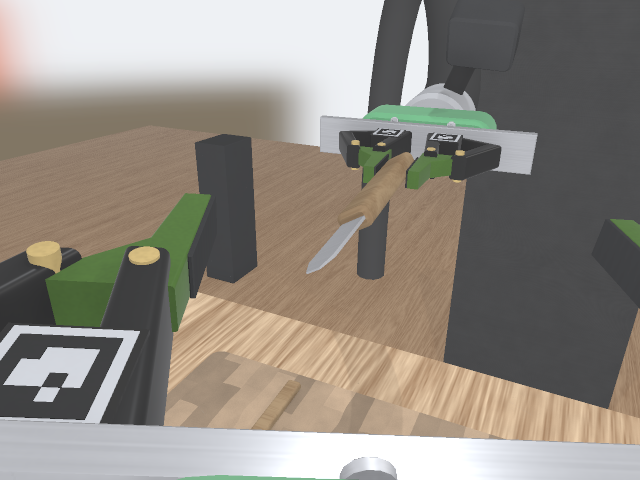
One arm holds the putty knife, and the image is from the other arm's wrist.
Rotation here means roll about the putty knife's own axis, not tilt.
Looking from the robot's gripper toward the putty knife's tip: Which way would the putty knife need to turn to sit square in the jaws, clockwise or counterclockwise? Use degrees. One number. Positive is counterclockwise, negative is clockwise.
31

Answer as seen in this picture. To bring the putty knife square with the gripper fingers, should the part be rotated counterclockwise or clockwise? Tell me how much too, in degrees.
Clockwise, 31°

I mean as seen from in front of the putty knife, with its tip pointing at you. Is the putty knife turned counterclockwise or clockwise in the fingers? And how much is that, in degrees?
Counterclockwise, 31°
